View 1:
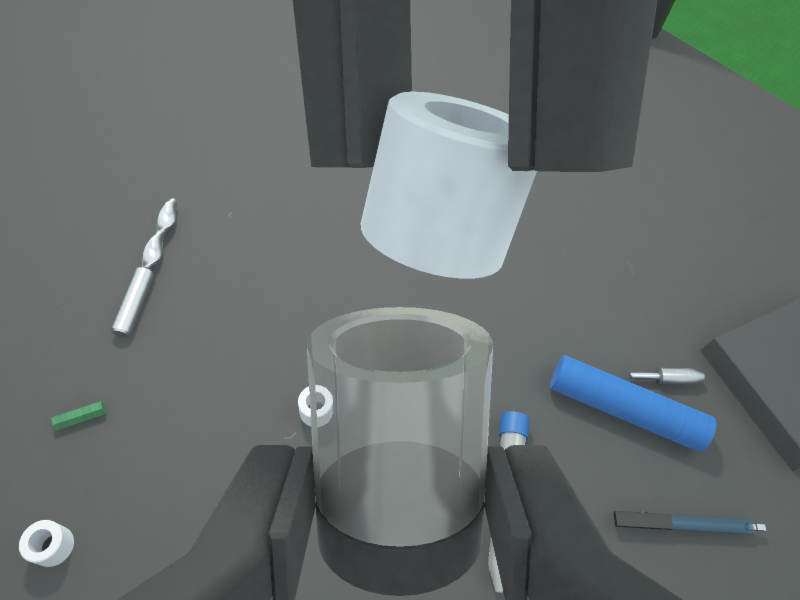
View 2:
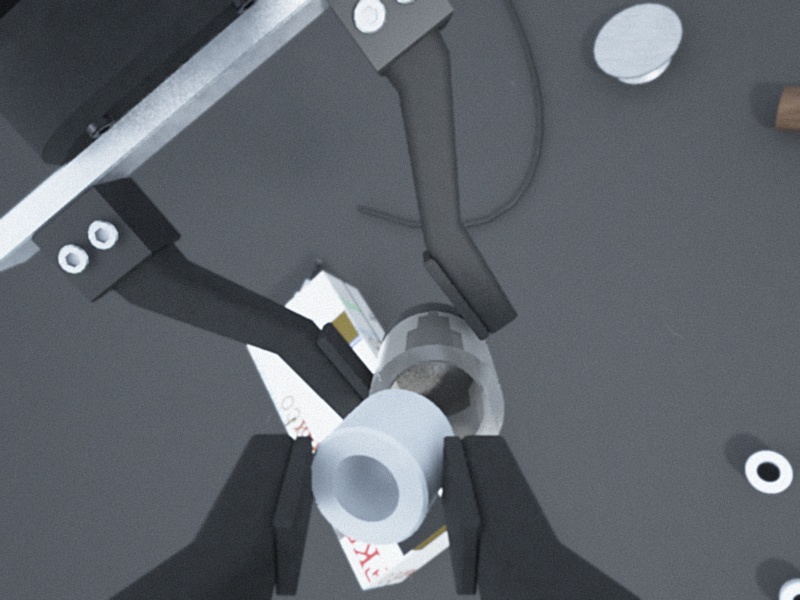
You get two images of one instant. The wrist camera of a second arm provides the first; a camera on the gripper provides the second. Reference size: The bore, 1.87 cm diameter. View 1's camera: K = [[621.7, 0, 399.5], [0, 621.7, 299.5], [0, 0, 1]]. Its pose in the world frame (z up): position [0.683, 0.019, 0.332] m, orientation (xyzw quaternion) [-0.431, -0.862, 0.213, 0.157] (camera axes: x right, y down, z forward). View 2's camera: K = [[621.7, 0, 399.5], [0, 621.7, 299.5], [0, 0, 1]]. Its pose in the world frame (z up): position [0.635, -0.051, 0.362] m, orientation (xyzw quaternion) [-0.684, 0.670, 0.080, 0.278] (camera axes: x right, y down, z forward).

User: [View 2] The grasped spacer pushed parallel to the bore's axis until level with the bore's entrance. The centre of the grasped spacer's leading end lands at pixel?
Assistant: x=405, y=405

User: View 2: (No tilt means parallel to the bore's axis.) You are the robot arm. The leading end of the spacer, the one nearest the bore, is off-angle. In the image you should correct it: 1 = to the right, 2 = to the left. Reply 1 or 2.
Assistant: 2

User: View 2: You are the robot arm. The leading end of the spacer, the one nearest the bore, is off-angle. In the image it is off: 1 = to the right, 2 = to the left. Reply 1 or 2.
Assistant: 1

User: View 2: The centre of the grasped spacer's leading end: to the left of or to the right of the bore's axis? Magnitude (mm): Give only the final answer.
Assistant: Left, 5.8 mm

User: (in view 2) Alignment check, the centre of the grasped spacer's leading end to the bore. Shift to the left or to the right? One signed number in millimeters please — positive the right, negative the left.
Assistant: 5.8

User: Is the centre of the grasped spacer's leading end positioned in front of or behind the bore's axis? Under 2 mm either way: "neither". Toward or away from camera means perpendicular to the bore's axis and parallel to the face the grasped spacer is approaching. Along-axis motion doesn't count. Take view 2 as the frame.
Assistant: neither

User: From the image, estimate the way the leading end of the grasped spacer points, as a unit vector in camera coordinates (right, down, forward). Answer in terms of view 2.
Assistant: [0.34, -0.22, 0.92]

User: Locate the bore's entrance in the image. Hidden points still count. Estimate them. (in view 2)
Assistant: x=435, y=409

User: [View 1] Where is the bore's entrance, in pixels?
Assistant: x=400, y=339

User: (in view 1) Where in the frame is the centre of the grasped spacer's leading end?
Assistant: x=432, y=240

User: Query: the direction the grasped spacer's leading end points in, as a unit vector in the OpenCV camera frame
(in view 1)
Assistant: [-0.24, 0.84, 0.49]

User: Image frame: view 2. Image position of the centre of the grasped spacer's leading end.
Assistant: x=402, y=441

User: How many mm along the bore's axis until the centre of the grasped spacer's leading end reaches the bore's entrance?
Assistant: 15.4 mm

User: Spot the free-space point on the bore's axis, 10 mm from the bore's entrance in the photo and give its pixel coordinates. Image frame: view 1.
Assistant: x=400, y=271

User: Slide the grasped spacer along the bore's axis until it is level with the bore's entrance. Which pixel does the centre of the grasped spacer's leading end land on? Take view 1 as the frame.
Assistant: x=430, y=352

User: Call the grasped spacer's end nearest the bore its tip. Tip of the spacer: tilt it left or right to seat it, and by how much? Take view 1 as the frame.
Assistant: Right by 14°

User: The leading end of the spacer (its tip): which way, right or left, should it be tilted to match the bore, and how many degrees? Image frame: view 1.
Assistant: Right, 14°
